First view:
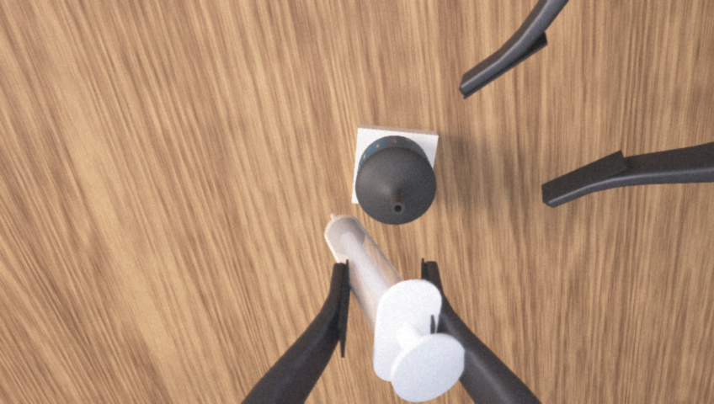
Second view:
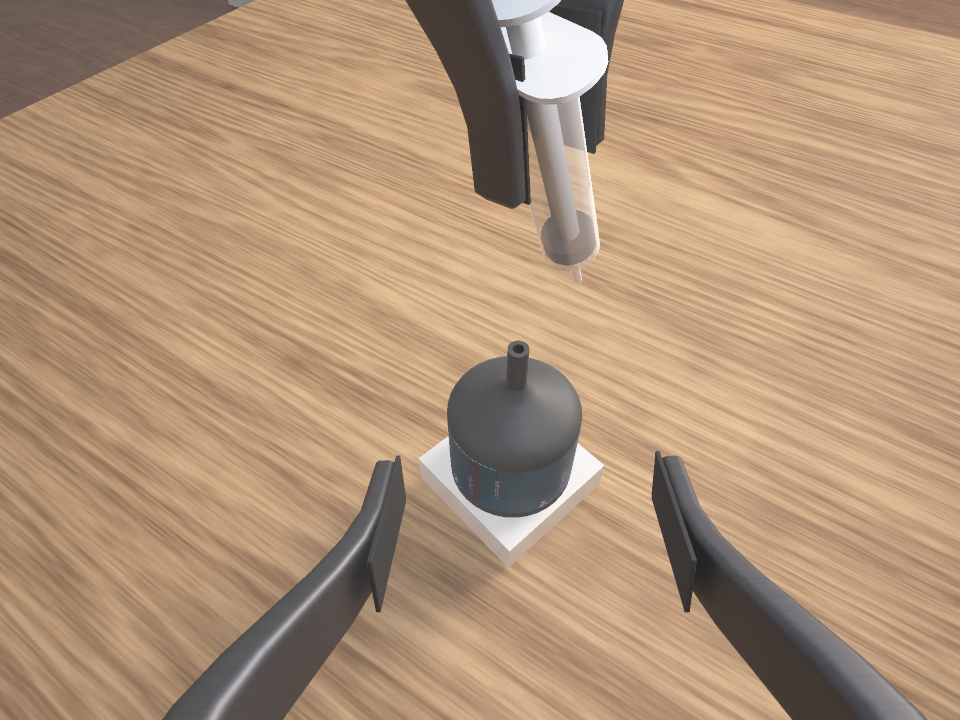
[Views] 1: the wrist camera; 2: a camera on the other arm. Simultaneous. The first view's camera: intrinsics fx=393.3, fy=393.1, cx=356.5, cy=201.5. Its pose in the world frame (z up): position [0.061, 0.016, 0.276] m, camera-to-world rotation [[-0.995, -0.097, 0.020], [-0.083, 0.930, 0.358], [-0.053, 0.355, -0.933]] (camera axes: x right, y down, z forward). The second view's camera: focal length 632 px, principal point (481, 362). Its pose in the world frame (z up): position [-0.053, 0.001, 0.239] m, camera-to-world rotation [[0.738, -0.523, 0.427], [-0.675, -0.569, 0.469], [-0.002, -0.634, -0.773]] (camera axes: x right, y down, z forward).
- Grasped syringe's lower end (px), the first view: (333, 215)
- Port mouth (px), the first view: (398, 208)
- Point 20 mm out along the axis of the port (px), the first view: (399, 224)
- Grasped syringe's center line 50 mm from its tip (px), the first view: (363, 263)
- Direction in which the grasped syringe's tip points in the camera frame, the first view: [-0.29, -0.35, 0.89]
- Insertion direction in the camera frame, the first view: [0.05, -0.35, 0.93]
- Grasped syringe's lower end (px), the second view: (577, 279)
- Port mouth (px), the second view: (518, 348)
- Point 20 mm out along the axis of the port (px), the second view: (521, 304)
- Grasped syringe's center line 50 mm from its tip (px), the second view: (557, 182)
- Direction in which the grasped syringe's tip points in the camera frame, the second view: [0.24, 0.41, 0.88]
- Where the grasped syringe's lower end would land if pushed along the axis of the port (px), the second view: (575, 291)
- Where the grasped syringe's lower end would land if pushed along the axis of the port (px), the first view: (334, 211)
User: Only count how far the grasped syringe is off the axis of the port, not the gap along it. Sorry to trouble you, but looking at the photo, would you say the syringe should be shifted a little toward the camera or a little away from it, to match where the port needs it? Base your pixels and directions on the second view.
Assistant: toward
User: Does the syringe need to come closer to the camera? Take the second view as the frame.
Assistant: Yes.
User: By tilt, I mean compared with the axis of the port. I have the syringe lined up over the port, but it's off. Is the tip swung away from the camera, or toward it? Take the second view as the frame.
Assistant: Away from the camera.
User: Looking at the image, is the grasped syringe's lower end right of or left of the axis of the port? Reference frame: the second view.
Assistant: Right
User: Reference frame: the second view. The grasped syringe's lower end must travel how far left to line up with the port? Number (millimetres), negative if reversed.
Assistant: 16.6
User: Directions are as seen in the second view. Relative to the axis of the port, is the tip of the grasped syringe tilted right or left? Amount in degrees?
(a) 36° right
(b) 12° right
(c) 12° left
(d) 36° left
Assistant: b
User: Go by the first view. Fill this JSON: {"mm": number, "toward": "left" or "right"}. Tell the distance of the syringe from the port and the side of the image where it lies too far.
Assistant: {"mm": 32.9, "toward": "left"}
